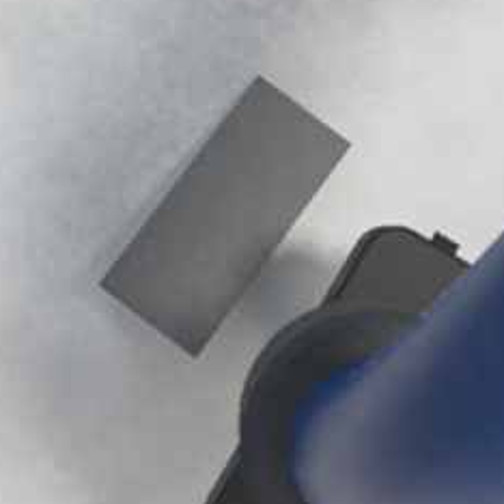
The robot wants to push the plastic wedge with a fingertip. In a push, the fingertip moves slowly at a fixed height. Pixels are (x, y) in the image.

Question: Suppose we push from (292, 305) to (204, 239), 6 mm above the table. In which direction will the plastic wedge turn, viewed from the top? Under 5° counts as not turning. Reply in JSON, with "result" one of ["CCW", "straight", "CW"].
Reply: {"result": "straight"}
